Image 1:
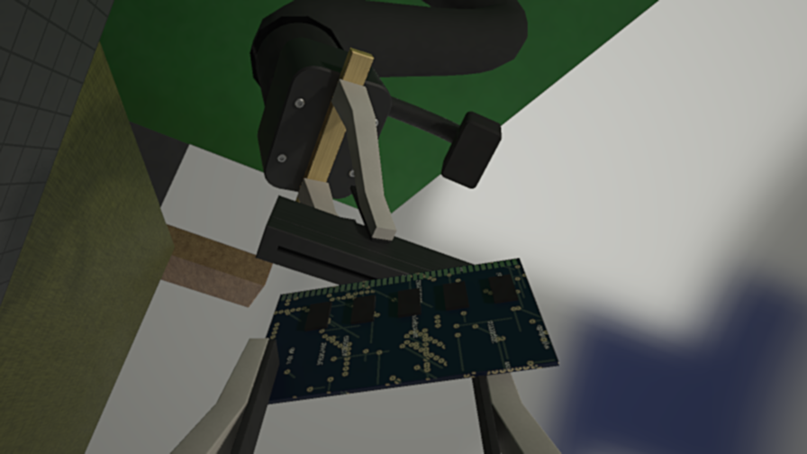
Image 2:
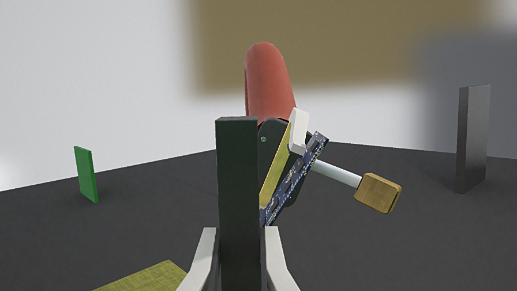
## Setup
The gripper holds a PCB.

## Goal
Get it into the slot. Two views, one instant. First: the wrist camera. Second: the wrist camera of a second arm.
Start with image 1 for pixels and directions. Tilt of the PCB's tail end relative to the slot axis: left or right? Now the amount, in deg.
0°
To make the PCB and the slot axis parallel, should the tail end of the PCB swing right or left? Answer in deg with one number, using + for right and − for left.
0
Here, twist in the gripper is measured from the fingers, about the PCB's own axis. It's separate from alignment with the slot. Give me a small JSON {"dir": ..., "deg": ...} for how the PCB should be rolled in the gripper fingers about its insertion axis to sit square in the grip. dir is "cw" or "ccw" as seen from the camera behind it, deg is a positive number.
{"dir": "cw", "deg": 10}
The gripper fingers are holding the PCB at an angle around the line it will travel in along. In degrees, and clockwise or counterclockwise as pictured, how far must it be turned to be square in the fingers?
10 degrees, clockwise
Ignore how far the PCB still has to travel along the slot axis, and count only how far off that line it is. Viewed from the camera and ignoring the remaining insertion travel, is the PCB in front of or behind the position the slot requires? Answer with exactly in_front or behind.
in_front
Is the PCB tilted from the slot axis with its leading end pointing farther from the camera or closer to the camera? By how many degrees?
Farther, 3°
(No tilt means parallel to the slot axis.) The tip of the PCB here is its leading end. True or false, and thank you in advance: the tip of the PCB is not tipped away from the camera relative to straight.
False
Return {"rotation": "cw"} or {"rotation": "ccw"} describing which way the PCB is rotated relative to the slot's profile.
{"rotation": "ccw"}
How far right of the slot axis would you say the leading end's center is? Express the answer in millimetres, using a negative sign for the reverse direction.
7
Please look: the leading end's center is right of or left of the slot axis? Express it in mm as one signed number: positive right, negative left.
7
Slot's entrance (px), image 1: [376, 281]
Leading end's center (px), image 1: [397, 277]
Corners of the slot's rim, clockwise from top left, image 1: [280, 246], [468, 308], [465, 313], [278, 251]
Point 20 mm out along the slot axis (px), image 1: [374, 315]
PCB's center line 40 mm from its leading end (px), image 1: [396, 364]
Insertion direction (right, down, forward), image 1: [0.01, -0.53, 0.85]
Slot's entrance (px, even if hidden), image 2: [242, 217]
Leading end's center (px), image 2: [287, 200]
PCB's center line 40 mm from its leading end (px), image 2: [284, 182]
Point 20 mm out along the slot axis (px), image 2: [243, 203]
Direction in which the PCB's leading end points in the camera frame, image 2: [-0.06, 0.13, -0.99]
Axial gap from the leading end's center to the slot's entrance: 26 mm
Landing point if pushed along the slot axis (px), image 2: [292, 217]
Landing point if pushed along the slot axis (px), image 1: [398, 234]
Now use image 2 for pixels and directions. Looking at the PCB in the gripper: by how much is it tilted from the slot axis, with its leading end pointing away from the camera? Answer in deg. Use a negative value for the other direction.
-2
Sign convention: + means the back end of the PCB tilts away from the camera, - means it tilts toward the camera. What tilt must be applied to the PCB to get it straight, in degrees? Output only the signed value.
-2
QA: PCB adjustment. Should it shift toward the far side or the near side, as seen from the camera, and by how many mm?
Near side, 2 mm
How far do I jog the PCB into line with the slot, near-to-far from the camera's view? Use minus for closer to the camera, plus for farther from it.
-2 mm
